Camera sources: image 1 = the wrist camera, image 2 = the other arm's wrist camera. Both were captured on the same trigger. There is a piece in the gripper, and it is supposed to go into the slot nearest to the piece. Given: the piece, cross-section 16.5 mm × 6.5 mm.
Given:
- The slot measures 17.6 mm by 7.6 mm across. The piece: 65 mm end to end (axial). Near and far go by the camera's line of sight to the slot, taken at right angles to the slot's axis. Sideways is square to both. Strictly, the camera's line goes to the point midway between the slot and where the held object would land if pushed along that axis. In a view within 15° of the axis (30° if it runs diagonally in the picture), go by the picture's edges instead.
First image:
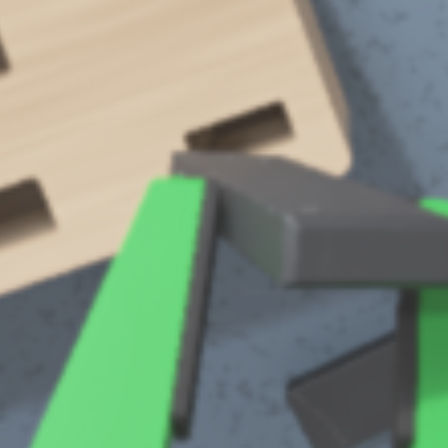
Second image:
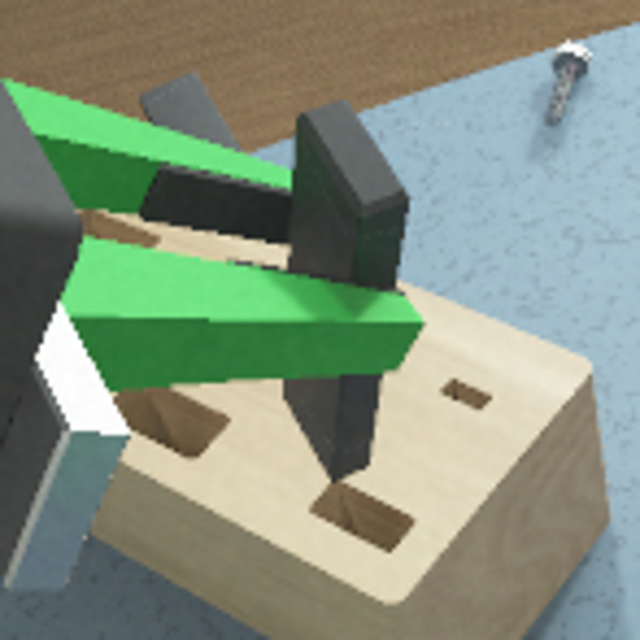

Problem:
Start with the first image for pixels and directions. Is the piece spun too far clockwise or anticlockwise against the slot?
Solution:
clockwise
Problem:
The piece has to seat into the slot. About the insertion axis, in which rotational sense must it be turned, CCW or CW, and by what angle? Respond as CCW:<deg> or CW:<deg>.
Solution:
CCW:24.6
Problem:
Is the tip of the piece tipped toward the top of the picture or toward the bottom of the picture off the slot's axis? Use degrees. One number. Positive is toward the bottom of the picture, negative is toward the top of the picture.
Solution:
7.3
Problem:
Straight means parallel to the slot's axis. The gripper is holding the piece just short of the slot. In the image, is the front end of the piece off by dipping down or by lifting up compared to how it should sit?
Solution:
down
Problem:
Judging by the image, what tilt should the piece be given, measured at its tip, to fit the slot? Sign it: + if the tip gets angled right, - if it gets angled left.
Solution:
17.4°
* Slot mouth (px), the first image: (239, 137)
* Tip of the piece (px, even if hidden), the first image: (225, 175)
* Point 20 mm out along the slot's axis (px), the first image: (227, 166)
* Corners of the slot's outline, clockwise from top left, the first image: (180, 133), (282, 97), (298, 141), (197, 176)
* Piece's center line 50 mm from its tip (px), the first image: (327, 228)
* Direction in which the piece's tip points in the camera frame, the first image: [-0.29, 0.01, 0.96]
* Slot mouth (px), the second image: (361, 515)
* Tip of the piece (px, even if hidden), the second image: (325, 433)
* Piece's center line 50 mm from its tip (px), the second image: (344, 230)
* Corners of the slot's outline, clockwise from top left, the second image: (334, 477), (418, 519), (390, 554), (306, 511)
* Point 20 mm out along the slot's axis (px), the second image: (333, 437)
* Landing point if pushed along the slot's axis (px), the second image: (357, 517)
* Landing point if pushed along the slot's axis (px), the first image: (239, 142)
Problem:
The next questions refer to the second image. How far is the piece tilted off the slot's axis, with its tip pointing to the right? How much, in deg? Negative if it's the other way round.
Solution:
-11.7
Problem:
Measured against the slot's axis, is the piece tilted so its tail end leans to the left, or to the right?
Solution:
Right
